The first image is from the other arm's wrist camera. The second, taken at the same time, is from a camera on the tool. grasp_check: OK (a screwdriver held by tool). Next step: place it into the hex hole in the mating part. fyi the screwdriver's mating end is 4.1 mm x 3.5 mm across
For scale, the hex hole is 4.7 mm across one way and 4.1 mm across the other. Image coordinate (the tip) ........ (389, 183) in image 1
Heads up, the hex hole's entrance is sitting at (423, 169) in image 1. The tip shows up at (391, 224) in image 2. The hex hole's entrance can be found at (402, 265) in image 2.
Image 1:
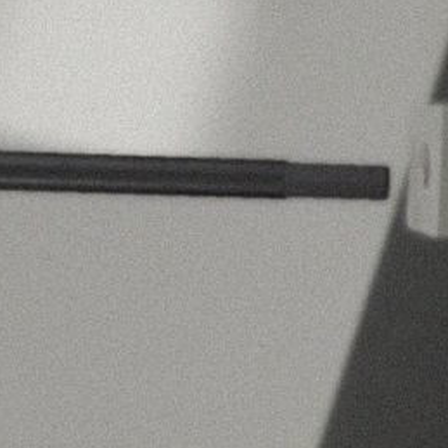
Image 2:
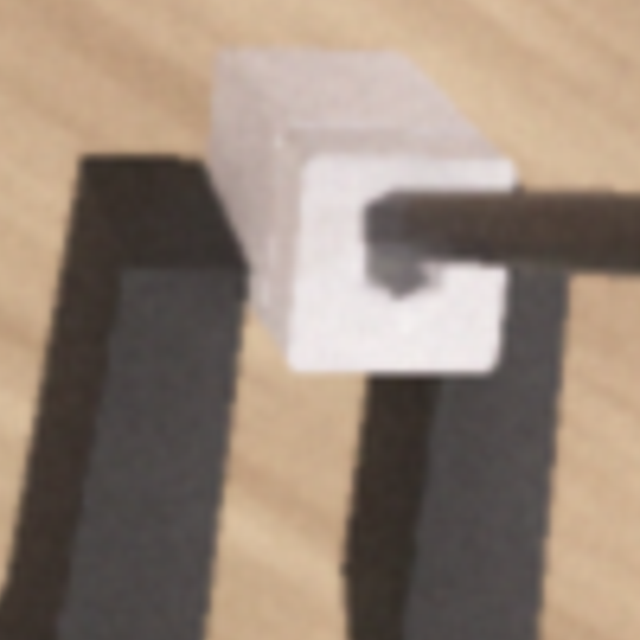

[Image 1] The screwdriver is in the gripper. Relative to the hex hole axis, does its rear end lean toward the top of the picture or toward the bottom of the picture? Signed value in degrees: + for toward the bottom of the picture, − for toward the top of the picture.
0.5
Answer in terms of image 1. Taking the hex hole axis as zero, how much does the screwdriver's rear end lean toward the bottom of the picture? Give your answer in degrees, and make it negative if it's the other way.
0.5
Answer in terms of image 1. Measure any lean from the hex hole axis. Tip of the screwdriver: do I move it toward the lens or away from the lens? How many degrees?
Away from the lens, 16.8°
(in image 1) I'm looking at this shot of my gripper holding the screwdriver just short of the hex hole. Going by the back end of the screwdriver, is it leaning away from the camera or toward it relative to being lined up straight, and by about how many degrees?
Away from the camera, 16.8°
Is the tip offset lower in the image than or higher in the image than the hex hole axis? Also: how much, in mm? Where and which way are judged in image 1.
1.5 mm lower
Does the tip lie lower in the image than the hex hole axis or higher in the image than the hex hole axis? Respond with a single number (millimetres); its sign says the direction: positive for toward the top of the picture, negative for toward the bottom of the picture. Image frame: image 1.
-1.5
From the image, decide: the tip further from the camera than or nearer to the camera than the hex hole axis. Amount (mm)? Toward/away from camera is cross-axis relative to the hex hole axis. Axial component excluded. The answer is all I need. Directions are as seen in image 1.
3.3 mm further
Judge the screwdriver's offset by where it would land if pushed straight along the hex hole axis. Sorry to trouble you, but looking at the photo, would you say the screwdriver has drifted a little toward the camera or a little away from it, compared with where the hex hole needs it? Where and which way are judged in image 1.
away
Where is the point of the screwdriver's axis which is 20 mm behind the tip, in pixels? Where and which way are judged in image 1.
(184, 176)
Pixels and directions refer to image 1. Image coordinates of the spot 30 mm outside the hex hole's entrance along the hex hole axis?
(87, 154)
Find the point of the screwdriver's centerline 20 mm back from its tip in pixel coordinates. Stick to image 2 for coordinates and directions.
(488, 228)
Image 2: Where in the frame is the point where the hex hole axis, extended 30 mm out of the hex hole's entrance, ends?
(552, 448)
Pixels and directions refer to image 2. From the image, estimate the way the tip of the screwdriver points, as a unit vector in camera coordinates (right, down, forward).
[-0.46, -0.03, 0.89]
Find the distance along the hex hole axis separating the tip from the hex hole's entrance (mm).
2.6
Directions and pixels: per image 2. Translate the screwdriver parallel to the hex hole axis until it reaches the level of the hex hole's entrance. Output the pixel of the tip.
(380, 210)
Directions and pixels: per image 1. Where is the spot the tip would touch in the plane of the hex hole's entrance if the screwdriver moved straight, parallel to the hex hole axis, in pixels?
(415, 184)
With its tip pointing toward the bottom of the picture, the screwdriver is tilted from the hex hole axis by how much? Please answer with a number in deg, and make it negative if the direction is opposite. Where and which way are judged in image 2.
16.7
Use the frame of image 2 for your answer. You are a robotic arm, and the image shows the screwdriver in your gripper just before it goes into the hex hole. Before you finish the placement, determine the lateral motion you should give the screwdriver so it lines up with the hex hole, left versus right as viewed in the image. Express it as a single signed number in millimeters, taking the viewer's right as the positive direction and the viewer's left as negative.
+1.0 mm
